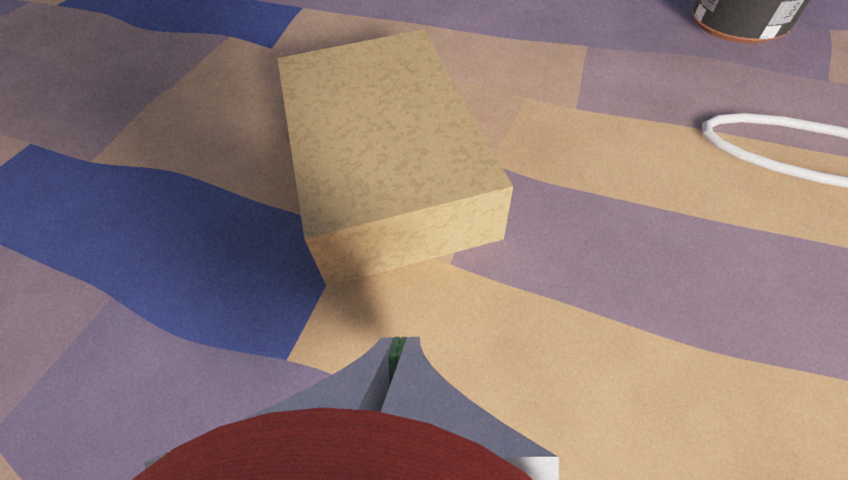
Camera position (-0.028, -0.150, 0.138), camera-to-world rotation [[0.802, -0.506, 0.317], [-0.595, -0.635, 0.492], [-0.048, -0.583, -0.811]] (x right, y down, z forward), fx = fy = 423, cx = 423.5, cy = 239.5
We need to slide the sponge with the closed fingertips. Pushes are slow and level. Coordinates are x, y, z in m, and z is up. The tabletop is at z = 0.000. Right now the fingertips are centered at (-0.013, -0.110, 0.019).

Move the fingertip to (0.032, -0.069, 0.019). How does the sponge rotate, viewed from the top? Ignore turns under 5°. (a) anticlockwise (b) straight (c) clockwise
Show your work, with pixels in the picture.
The push goes from (402, 364) to (437, 204).
In the picture, it goes mostly up.
The center of mass is at (381, 141). Projected to the push's height, it's at (380, 134).
The push's line passes right of the center of mass.
Pushing up, right of the center of mass, turns it counterclockwise.
Answer: a
